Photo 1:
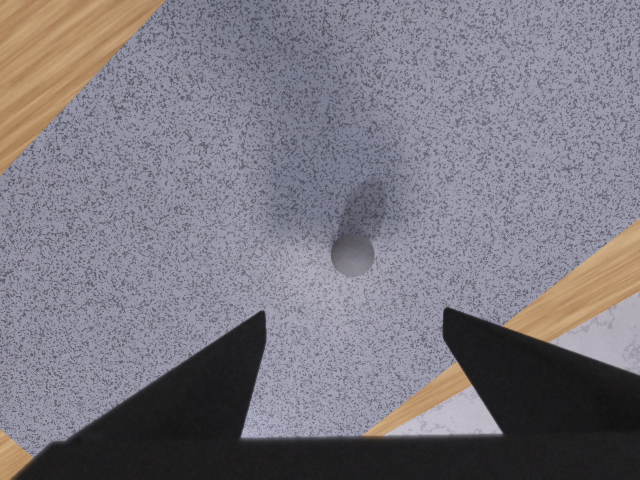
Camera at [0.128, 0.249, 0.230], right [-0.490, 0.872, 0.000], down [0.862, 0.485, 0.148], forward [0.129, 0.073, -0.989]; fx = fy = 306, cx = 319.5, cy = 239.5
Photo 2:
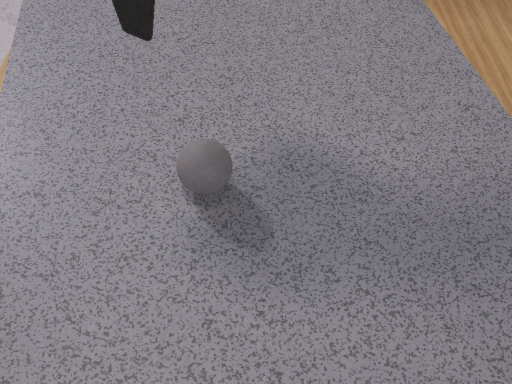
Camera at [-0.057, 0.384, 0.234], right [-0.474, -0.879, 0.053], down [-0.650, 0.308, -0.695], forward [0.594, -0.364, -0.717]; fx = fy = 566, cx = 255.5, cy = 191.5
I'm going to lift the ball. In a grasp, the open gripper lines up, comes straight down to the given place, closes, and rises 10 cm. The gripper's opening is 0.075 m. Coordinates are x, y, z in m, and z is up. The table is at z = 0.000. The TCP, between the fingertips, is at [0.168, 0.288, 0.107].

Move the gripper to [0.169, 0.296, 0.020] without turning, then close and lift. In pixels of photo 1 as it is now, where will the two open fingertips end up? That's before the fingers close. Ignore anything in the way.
[297, 279] and [403, 277]

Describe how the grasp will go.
It slips out as the fingers close.
